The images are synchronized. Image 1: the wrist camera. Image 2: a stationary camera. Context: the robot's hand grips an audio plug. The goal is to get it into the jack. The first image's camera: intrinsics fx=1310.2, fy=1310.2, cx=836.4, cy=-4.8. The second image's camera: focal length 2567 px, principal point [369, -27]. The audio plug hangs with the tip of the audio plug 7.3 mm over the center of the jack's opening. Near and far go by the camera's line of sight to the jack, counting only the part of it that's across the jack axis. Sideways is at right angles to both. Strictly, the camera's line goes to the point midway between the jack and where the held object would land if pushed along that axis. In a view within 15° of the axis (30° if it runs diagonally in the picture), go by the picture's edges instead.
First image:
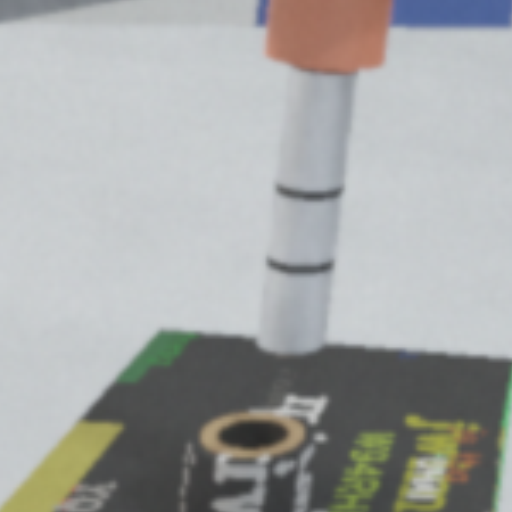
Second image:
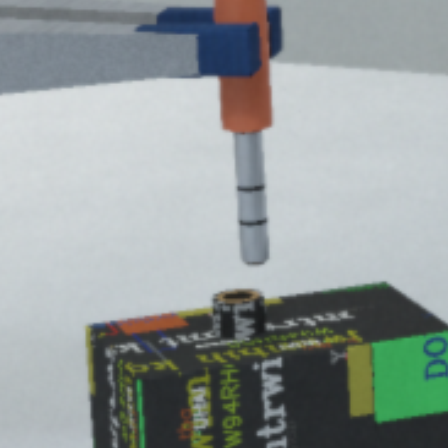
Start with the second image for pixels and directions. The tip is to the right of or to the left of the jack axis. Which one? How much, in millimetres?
4 mm right
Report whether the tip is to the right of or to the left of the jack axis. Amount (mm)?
4 mm right
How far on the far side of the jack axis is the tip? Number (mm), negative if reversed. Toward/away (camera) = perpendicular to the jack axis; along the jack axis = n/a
-1
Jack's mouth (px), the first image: [253, 434]
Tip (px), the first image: [290, 349]
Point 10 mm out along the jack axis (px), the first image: [264, 337]
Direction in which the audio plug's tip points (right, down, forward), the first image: [-0.16, 0.98, 0.11]
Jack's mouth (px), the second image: [238, 296]
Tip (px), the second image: [255, 262]
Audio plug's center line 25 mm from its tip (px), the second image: [248, 149]
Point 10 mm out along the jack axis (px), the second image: [235, 251]
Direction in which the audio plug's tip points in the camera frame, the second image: [0.05, 0.99, 0.15]
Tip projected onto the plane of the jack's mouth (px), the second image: [257, 295]
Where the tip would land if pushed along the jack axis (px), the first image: [282, 418]
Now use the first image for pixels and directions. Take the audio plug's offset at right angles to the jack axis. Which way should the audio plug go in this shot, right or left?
It should go left.
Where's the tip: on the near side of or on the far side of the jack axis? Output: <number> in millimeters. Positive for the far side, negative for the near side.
3
